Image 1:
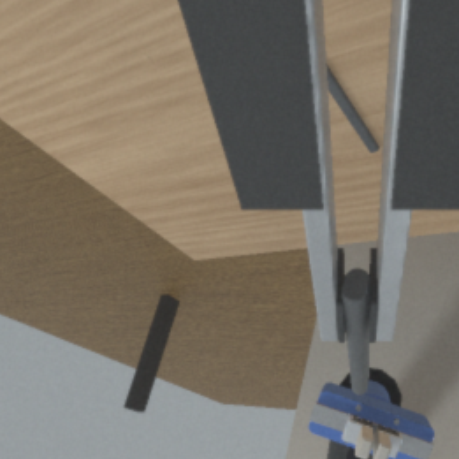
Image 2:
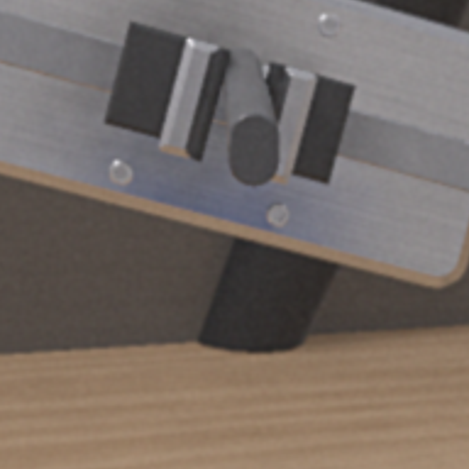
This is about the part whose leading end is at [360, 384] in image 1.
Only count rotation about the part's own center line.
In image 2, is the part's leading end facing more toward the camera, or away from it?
Toward

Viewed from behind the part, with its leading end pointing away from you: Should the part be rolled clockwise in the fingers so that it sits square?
No
